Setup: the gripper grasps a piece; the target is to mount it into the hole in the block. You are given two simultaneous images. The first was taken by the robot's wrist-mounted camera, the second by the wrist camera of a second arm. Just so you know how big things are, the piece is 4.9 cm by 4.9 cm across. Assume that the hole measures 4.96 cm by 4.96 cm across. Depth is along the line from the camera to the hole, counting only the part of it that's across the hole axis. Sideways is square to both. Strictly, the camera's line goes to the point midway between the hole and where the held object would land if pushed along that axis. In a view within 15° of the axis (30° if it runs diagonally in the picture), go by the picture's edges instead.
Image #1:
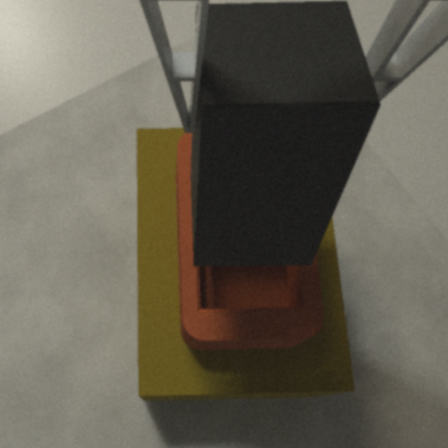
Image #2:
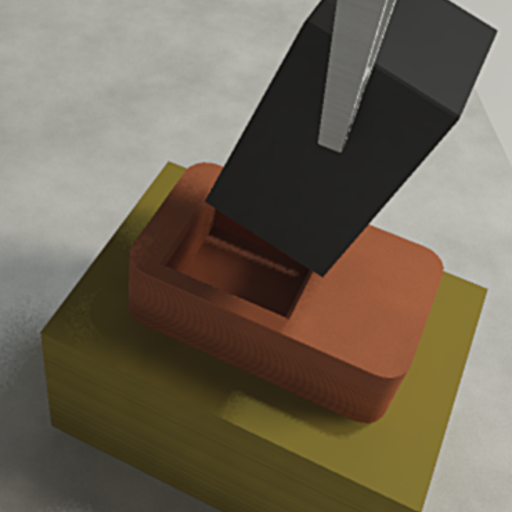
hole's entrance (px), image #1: (249,257)
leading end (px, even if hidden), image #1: (247,219)
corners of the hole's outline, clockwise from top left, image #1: (196,212), (295,210), (305,306), (201,308)
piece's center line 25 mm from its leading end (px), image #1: (254,182)
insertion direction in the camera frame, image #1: [0.00, 0.29, 0.96]
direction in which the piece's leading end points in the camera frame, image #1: [0.02, 0.52, 0.85]
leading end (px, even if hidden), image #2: (288,197)
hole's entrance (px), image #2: (250,243)
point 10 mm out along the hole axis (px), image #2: (254,227)
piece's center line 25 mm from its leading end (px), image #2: (317,155)
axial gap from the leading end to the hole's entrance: 27 mm
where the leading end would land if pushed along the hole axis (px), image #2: (277,244)
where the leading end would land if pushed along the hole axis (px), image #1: (238,240)
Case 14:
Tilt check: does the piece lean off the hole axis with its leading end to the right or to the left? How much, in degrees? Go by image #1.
8° right
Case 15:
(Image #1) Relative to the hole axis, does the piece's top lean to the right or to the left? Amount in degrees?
8° left
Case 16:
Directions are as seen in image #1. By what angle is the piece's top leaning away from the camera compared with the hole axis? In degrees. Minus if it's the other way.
12
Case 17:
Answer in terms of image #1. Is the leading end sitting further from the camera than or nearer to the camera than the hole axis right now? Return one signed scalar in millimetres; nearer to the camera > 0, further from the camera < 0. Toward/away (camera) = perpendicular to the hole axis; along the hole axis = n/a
-6
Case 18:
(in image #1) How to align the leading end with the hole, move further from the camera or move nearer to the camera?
nearer
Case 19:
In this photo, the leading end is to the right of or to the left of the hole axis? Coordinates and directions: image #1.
left
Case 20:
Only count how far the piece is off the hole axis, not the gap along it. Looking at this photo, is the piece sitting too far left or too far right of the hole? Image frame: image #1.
It's sitting too far left.
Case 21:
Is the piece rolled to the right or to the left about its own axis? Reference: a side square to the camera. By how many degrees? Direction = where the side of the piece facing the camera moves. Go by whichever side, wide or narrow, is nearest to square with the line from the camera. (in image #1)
14° right
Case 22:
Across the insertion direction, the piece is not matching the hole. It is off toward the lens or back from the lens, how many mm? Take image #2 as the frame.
Back from the lens, 3 mm.
